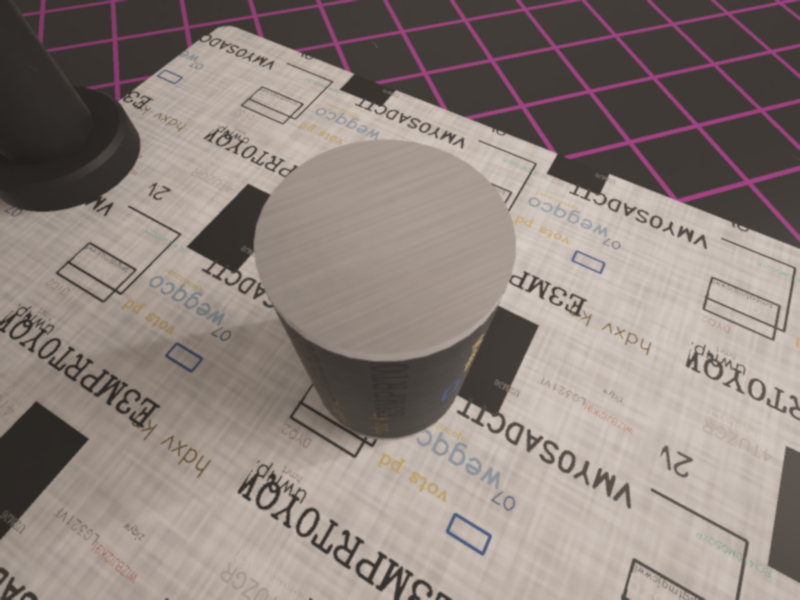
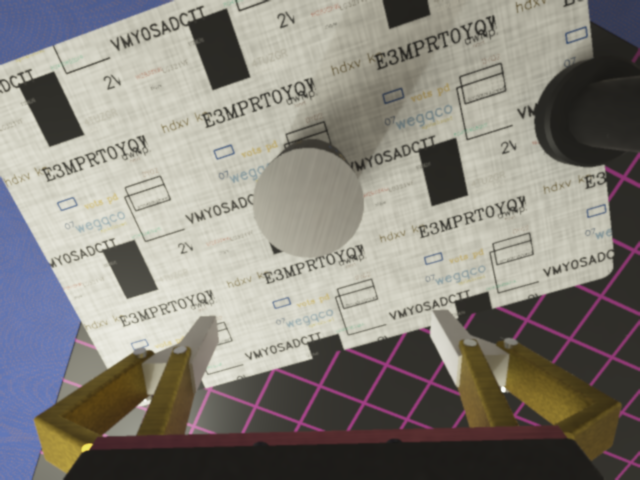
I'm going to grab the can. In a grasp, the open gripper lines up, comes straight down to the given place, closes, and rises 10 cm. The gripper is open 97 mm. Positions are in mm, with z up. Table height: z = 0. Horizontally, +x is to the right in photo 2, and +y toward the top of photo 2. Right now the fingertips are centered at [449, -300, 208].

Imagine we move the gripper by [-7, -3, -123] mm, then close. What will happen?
A finger catches its edge, and pushes it aside.
